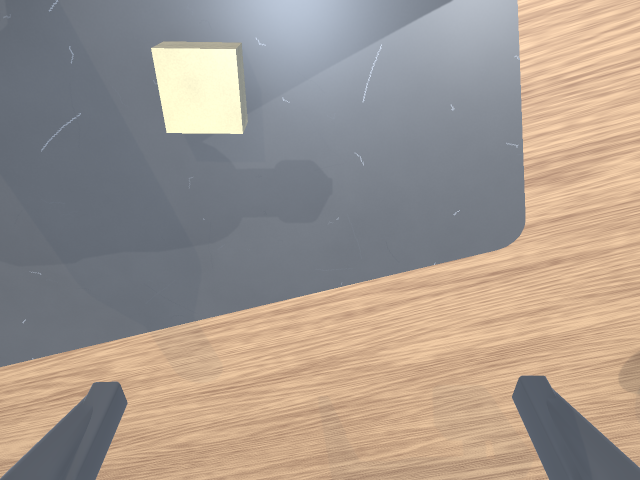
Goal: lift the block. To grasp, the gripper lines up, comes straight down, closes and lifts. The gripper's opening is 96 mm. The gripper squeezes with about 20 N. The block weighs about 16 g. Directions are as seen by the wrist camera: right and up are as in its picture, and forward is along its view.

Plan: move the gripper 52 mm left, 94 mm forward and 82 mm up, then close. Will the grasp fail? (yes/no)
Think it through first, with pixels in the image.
Open fingertips: [103, 144] and [310, 141]
Their height above the table: 3 mm
Way in: clear.
Between the pads: nothing. They close 6 mm to the side of it.
Answer: yes

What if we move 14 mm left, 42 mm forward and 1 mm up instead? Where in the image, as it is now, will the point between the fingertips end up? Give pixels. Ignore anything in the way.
[278, 343]

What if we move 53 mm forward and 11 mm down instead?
[320, 369]

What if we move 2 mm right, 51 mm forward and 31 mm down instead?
[324, 424]

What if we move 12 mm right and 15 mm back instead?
[376, 414]

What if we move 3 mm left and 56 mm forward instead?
[313, 337]

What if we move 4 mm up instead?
[320, 371]

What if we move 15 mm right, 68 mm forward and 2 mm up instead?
[357, 326]
